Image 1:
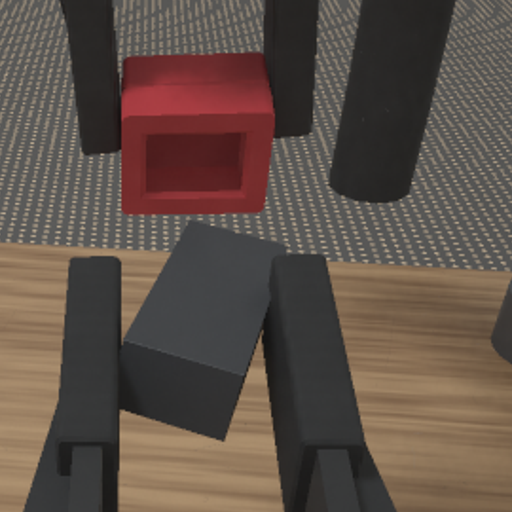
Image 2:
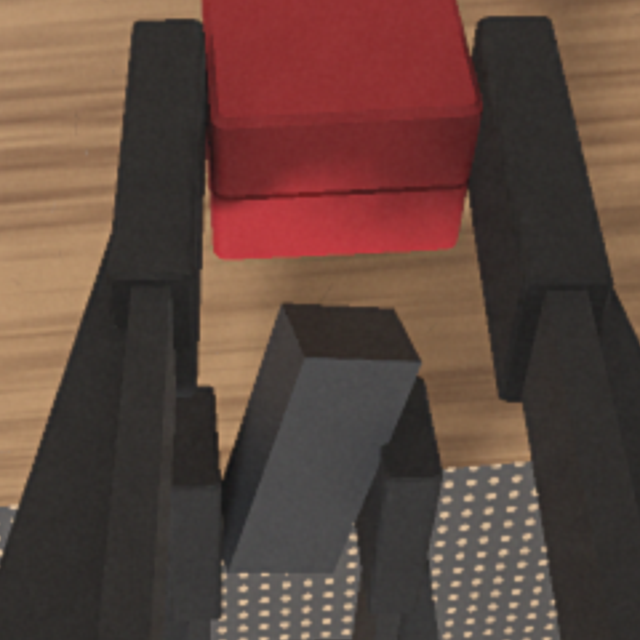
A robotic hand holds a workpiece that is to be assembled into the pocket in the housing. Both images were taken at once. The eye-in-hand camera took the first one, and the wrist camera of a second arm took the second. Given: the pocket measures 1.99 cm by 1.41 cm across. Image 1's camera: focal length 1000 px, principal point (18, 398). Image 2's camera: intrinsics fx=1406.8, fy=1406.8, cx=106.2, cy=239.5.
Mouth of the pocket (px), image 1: (194, 166)
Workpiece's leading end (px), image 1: (230, 262)
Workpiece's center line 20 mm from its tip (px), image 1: (208, 312)
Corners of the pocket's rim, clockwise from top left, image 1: (146, 138), (247, 135), (241, 193), (145, 195)
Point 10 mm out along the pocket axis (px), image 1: (196, 195)
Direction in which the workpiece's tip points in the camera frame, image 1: [0.35, -0.52, 0.78]
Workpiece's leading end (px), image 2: (351, 331)
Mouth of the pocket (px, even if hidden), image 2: (325, 181)
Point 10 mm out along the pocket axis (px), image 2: (321, 231)
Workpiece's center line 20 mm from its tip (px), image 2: (313, 431)
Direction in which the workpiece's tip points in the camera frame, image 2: [0.19, -0.80, -0.57]
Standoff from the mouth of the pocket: 3.17 cm
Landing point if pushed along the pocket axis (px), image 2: (367, 185)
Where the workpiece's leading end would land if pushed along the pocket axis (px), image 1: (220, 161)
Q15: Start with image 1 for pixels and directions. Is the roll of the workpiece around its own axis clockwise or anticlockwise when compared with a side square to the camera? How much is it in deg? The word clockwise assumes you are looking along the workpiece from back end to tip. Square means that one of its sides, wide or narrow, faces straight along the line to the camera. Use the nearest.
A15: Anticlockwise, 8°
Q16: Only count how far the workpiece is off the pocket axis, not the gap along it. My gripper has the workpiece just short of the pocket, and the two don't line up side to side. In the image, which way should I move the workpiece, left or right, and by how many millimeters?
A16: Left, 5.3 mm
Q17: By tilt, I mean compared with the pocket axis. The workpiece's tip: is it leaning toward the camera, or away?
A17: away
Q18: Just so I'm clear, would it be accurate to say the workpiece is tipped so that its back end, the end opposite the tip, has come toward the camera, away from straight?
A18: Yes
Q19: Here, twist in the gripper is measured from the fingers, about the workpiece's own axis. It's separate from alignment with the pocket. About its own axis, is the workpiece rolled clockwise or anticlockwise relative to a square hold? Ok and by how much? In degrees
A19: Clockwise, 10°
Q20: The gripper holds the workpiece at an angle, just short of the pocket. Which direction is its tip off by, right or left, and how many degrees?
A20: Right, 13 degrees
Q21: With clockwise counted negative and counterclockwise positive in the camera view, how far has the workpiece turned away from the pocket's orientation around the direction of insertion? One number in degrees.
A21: -8°
